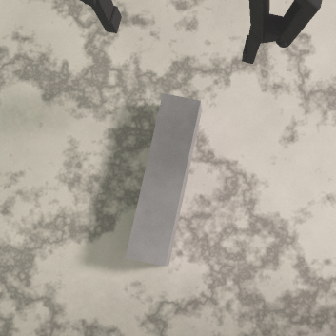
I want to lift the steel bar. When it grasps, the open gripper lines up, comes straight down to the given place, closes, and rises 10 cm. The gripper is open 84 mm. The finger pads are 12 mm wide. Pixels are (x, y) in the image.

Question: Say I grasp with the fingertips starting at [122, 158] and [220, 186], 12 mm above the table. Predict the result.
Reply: It's held firmly, and lifts cleanly.
